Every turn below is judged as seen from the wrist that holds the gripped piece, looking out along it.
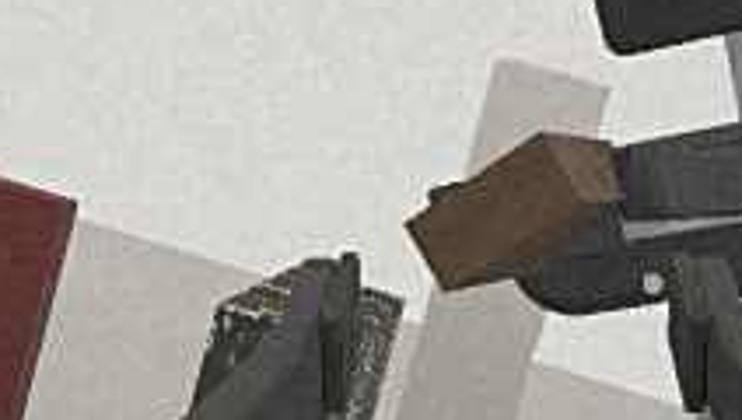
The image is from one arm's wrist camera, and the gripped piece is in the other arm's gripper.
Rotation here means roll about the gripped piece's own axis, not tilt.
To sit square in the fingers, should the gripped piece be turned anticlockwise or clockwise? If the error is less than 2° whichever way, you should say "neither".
Anticlockwise
